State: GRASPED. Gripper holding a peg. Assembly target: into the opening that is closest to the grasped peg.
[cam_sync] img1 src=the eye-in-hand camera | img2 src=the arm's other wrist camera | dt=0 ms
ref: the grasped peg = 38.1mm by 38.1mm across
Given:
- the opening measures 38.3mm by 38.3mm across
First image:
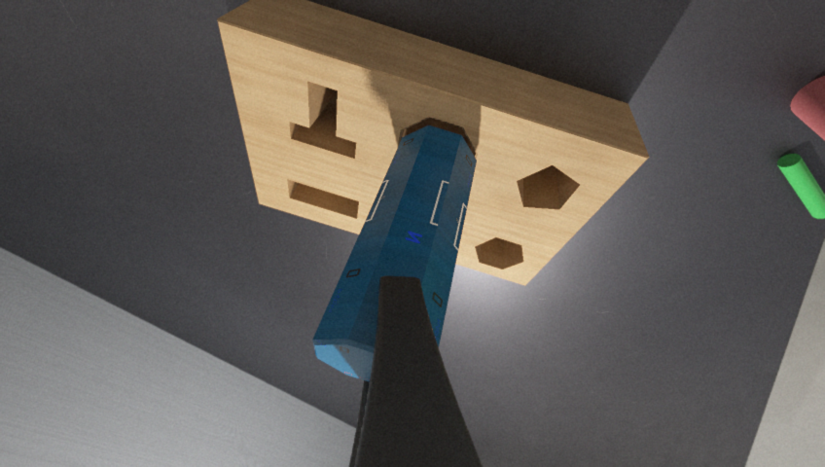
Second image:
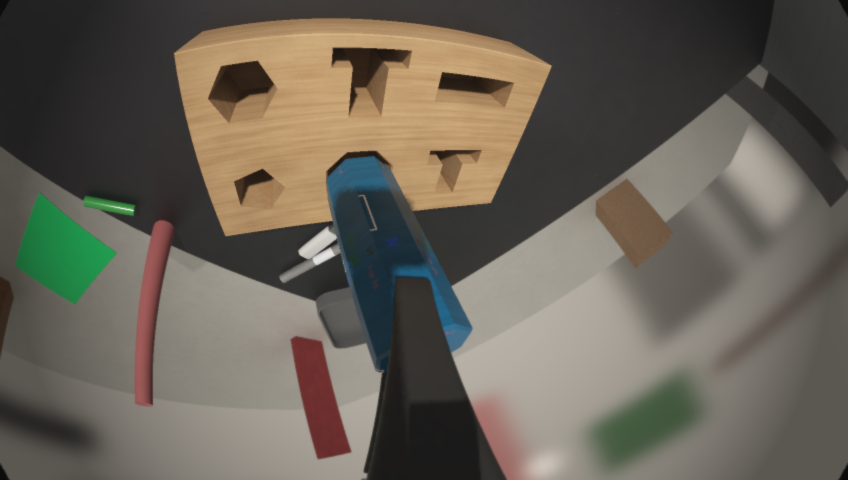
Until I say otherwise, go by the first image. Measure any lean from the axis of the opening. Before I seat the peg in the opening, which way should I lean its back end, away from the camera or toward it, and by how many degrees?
Toward the camera, by 2.9 degrees.

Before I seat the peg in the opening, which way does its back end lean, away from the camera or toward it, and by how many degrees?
Away from the camera, by 2.9 degrees.

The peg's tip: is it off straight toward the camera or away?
Toward, by 2.9°.

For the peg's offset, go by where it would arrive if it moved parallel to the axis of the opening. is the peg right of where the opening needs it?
yes

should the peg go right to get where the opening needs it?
no
